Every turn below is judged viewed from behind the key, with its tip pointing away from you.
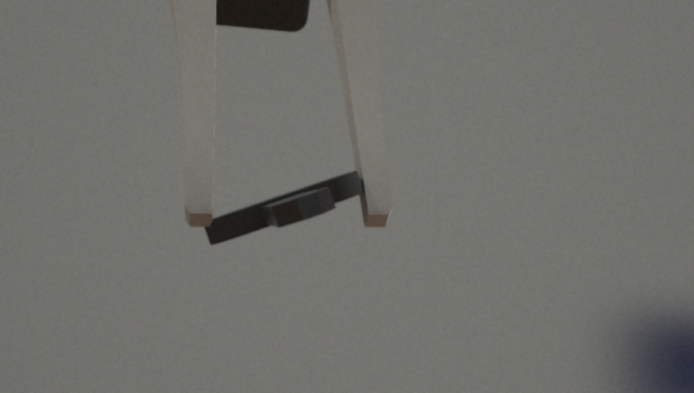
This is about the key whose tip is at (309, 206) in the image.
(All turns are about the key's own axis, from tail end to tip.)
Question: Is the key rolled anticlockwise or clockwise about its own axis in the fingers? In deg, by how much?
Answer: Clockwise, 19.4°

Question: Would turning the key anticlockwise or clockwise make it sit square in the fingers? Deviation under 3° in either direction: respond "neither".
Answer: Anticlockwise
